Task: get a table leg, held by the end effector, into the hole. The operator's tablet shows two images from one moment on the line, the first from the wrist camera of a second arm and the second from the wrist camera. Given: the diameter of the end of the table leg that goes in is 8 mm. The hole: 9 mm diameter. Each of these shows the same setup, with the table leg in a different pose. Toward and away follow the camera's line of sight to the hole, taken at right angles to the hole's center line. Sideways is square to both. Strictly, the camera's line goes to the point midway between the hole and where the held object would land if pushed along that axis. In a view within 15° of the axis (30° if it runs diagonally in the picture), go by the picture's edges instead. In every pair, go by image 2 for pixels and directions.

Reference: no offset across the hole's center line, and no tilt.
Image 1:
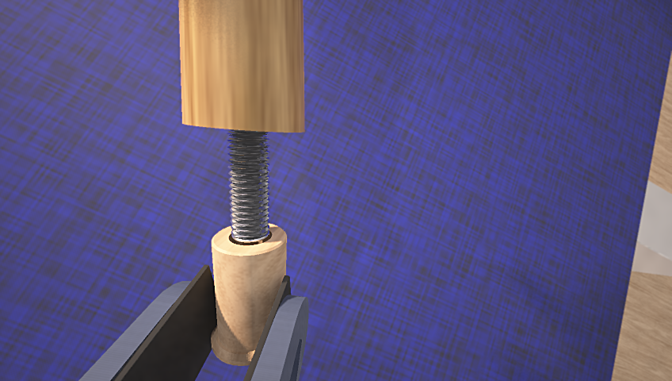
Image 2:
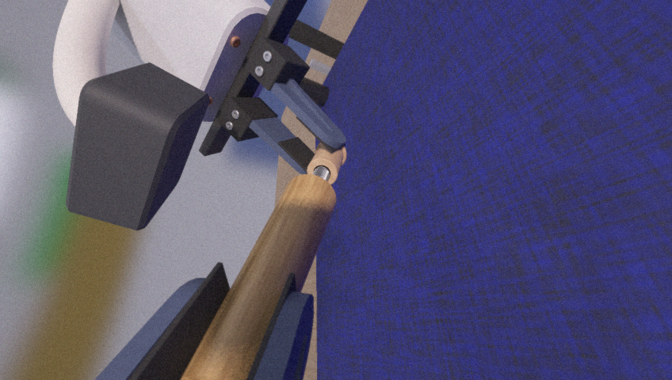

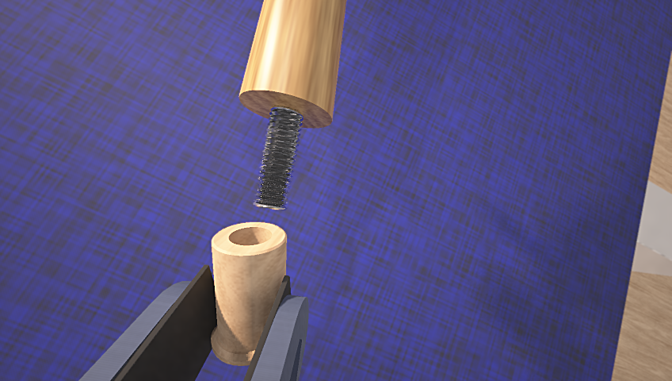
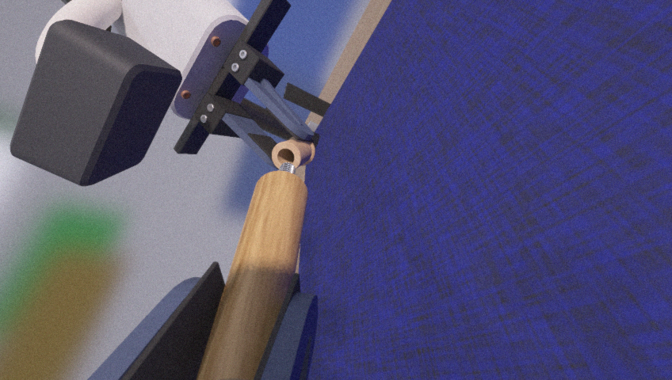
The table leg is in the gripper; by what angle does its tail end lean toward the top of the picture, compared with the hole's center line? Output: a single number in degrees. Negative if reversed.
-19

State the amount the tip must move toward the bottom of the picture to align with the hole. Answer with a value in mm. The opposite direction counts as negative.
-5.6

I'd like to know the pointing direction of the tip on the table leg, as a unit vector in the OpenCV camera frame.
[-0.08, -0.53, 0.84]

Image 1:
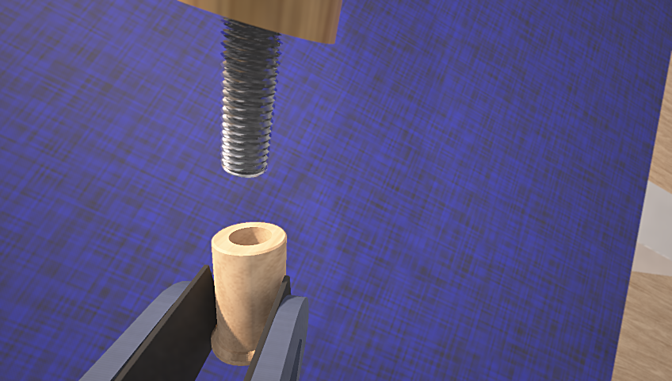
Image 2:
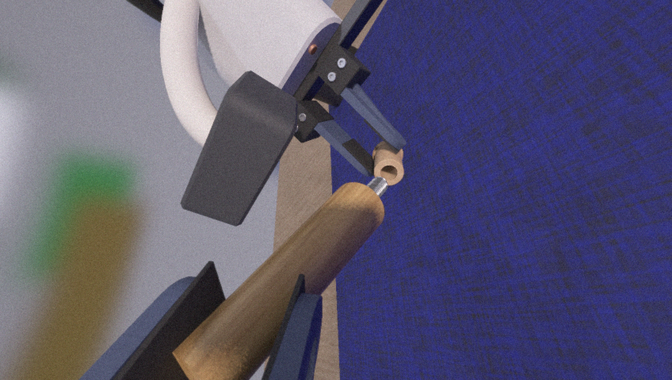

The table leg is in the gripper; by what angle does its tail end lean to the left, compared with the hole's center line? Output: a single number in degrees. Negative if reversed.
21

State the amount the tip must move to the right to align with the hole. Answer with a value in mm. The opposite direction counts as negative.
4.4

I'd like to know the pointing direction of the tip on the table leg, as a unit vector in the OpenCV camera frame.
[0.50, -0.43, 0.75]
